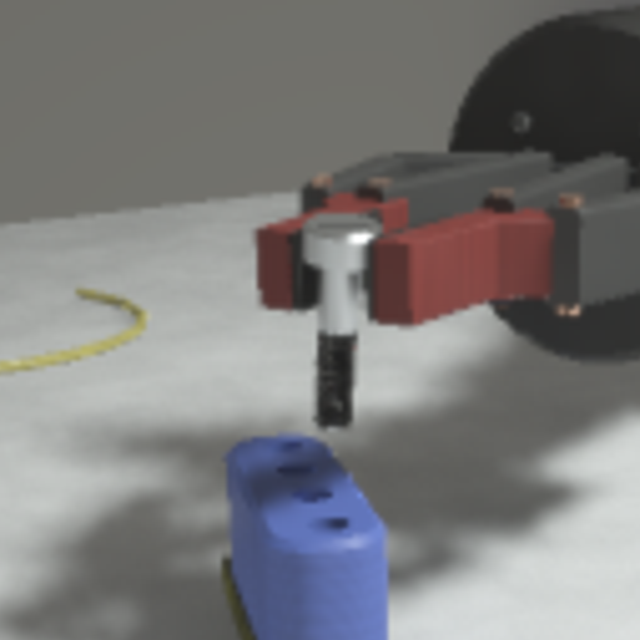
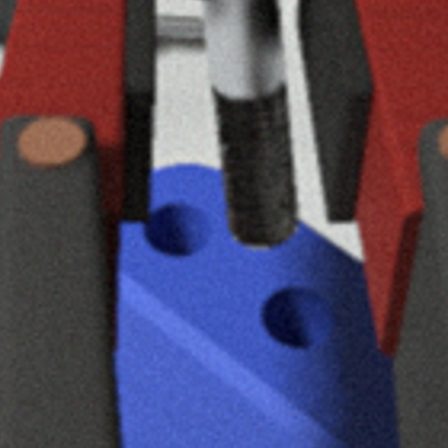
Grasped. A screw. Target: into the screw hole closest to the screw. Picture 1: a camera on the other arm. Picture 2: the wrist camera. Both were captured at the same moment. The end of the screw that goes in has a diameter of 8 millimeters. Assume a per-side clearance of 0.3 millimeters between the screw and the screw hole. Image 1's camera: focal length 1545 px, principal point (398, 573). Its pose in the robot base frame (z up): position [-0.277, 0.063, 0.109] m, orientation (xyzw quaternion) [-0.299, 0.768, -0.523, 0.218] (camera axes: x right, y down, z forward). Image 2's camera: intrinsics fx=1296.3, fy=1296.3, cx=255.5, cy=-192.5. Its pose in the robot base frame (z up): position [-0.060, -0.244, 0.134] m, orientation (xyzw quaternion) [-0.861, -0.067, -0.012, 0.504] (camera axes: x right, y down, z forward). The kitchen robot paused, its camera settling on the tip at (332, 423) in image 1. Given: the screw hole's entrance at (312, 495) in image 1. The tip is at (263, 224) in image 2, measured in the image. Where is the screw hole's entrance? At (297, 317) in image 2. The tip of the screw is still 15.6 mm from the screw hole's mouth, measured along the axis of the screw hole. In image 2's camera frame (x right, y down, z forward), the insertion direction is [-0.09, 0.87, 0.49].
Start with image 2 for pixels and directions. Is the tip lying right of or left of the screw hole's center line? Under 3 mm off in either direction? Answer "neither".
left
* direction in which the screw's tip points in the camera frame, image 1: [-0.07, 0.86, 0.50]
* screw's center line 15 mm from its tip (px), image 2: (252, 114)
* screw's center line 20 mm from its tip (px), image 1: (337, 328)
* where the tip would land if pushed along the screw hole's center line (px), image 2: (251, 321)
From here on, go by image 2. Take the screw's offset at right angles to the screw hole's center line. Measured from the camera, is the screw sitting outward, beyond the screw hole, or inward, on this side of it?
Inward
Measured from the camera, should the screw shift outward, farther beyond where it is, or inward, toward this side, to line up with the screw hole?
Outward
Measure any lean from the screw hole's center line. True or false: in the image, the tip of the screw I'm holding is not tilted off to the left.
True
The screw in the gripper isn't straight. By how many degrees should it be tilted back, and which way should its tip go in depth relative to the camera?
2°, tip away from the camera
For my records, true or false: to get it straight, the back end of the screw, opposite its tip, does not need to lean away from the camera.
True
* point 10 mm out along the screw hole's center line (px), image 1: (310, 448)
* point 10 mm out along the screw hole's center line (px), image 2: (306, 256)
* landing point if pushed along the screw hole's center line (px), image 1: (335, 498)
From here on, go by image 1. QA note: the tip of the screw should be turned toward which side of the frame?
Right
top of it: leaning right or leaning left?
right
